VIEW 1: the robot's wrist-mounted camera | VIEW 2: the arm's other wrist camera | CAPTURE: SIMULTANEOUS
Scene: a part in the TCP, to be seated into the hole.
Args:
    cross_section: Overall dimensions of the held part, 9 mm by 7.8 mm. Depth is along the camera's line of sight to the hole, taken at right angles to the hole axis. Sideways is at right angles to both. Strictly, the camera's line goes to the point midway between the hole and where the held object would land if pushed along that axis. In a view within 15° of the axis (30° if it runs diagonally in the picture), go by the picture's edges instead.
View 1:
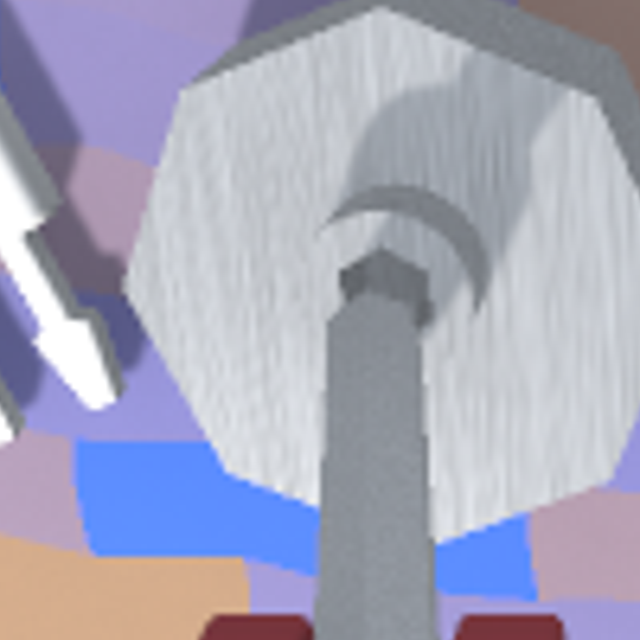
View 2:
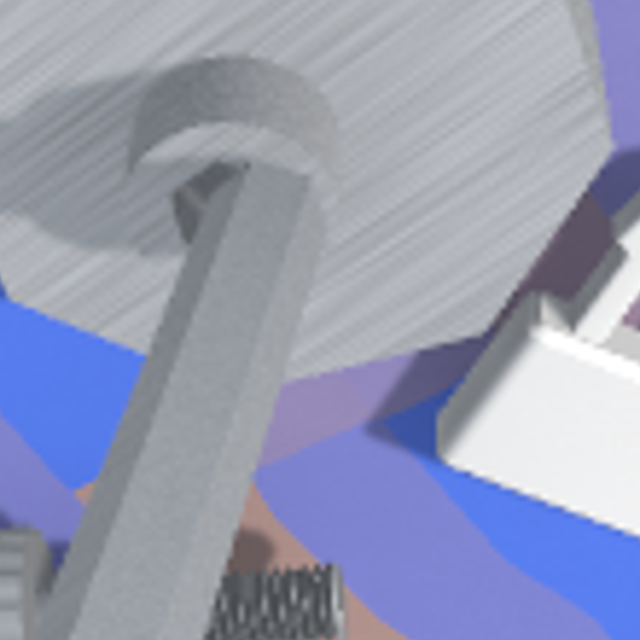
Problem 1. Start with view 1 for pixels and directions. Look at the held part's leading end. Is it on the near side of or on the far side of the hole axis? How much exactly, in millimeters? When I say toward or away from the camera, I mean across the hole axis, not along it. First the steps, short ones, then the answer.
View 1: leading end at (375, 333), hole at (385, 296)
View 2: leading end at (270, 208), hole at (230, 211)
Let g be the gap along the axis, d the offset away from view 1's camera, and s the offset to the right in view 1
s ≈ 0.9 mm
In view 1 it looks 3.4 mm out along the axis: 0.38 g + 0.93 d - 0.01 s = 3.4
In view 2 it looks -0.4 mm out along the axis: 0.6 g - 0.16 d - 0.78 s = -0.4
Solving: g = 1.3 mm, d = 3.1 mm
Final answer: far side, 3.1 mm
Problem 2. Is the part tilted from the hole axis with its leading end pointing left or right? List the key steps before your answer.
Leading end at (375, 333)
50 mm back along its center line: (377, 559)
If it were straight, that would be at (236, 563)
The difference has a component of 117.6 px right
At about 14.06 px/mm, that's 117.6 / 14.06 = 8.4 mm
Its rear end leans asin(8.4 / 50) = 10° that way, so its leading end points left
Final answer: left
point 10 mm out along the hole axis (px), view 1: (363, 332)
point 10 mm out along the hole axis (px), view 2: (224, 296)
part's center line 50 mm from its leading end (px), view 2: (127, 616)
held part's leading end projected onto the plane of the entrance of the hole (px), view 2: (270, 198)
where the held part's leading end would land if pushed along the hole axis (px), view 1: (378, 328)
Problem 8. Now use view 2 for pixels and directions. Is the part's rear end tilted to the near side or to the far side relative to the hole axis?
near side
